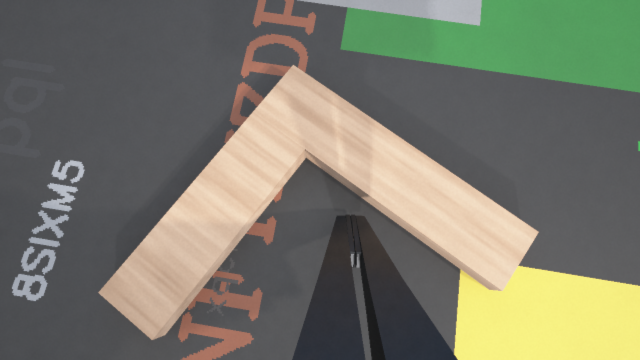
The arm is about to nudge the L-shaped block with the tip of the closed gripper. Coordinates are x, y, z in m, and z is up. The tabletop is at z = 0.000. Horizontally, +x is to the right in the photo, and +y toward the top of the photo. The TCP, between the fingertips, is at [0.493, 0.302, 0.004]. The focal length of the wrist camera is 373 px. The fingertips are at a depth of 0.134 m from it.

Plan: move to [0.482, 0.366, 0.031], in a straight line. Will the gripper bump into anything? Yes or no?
Yes

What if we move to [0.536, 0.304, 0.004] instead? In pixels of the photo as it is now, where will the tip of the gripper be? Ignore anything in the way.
[467, 215]

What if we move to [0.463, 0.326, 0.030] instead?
[256, 130]

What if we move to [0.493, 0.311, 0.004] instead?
[349, 195]

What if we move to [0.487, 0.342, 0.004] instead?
[331, 116]

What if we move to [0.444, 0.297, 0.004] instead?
[211, 235]
